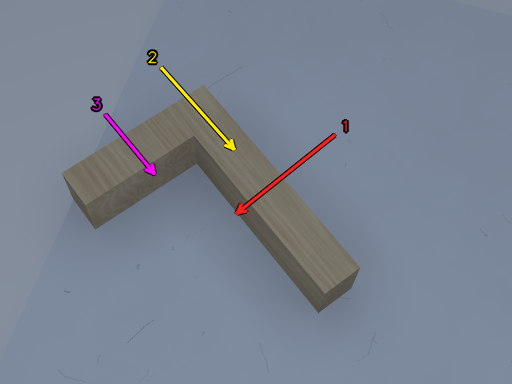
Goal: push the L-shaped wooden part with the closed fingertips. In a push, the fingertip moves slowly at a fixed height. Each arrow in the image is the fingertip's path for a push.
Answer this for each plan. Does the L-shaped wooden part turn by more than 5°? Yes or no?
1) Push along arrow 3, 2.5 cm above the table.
Yes
